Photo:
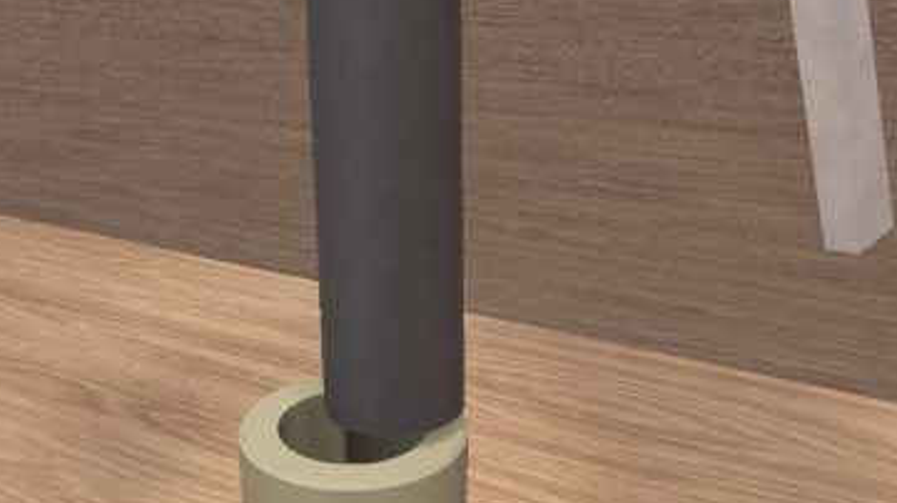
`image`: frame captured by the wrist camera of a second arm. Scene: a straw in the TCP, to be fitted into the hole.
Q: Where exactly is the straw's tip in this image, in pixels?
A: [394, 404]

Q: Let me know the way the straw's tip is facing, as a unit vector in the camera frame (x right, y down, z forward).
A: [0.04, 0.89, 0.46]

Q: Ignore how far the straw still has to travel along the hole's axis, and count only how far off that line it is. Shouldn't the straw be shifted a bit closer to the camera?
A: Yes

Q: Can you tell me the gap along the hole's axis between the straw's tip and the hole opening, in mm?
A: 1.3

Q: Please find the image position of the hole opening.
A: [353, 425]

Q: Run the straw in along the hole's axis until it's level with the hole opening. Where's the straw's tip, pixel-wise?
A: [394, 420]

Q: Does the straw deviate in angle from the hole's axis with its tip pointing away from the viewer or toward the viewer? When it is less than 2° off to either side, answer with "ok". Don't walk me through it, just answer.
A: Toward

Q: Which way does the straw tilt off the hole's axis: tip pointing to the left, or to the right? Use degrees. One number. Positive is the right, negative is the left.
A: 1

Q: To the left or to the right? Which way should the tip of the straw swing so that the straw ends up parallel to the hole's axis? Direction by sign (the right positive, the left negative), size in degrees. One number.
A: -1

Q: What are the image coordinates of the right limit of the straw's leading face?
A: [464, 402]

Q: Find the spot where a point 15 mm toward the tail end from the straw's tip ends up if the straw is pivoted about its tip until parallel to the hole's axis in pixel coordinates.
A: [393, 220]
